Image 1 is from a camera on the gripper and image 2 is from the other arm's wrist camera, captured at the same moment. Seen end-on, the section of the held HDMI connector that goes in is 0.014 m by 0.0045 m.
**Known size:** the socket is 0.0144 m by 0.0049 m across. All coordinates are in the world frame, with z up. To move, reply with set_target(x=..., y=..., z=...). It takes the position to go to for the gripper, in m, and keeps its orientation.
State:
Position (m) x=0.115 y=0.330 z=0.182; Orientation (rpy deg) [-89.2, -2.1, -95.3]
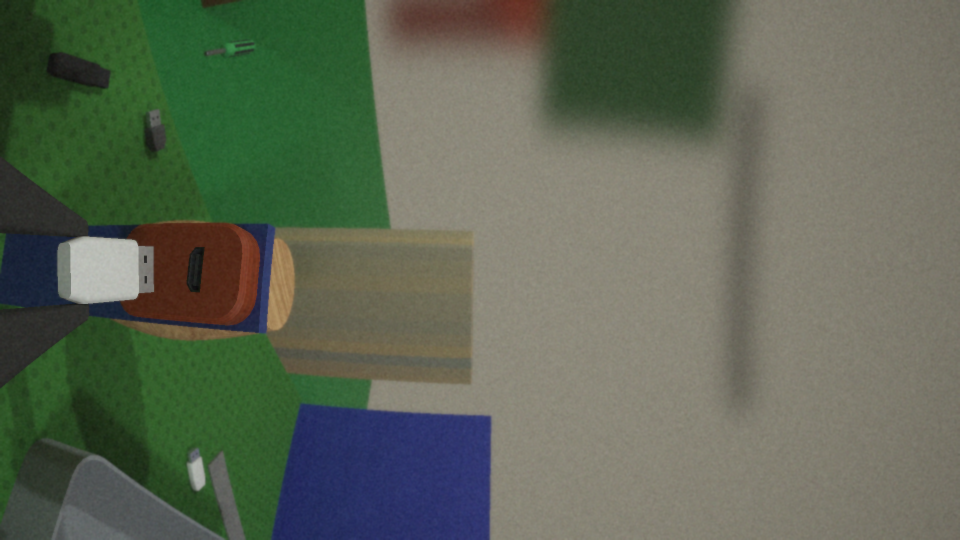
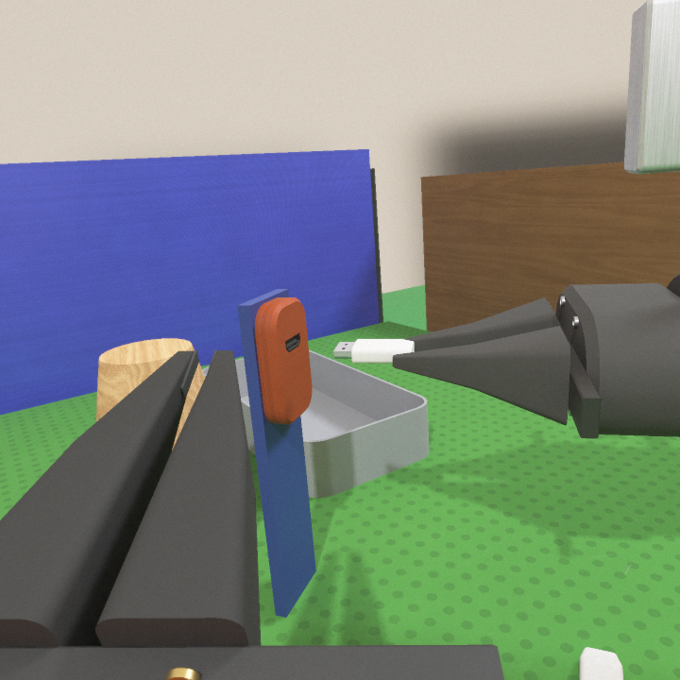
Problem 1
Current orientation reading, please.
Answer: [-89.2, -2.1, -95.3]
